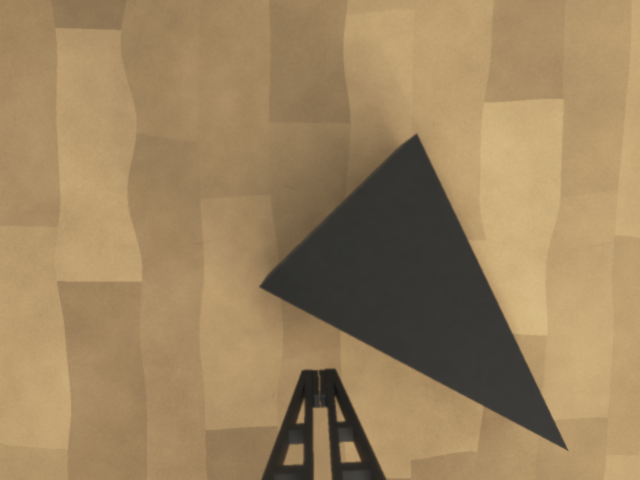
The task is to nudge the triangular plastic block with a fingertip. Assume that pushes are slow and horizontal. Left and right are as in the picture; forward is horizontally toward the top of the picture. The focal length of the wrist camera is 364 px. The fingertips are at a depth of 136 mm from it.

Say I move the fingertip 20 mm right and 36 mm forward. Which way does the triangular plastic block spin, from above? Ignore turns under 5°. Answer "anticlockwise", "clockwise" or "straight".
clockwise
